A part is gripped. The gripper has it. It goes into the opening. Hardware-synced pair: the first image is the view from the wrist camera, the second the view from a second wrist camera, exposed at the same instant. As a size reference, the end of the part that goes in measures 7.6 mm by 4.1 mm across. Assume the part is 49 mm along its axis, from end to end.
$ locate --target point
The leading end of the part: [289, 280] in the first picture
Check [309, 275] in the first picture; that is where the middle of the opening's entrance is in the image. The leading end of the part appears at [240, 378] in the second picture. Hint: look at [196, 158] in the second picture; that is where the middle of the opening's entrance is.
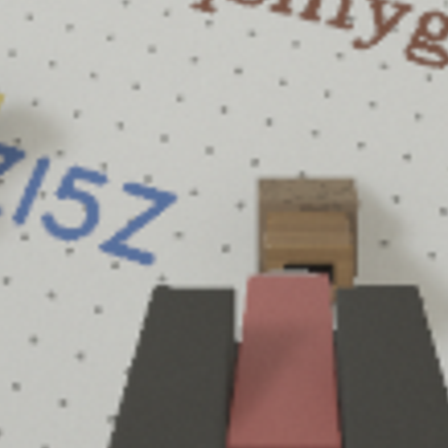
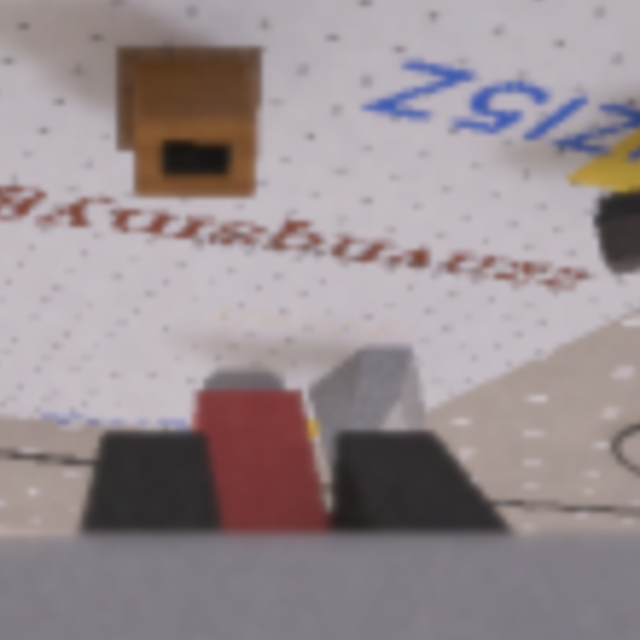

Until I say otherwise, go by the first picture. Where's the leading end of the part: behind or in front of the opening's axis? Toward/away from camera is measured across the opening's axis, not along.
in front
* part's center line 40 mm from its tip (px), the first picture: [284, 429]
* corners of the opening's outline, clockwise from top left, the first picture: [284, 262], [334, 262], [334, 287], [284, 287]
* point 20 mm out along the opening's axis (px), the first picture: [312, 326]
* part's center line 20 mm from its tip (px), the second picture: [260, 511]
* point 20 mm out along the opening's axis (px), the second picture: [206, 245]
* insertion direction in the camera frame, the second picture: [0.00, -0.62, 0.79]
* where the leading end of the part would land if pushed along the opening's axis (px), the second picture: [222, 240]
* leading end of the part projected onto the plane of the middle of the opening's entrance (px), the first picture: [288, 213]
